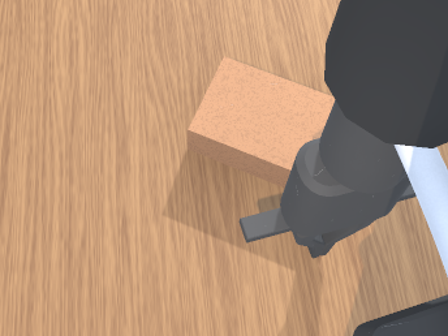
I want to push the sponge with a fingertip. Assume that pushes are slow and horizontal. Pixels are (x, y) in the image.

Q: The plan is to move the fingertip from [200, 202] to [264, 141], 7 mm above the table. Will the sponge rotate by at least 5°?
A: No.
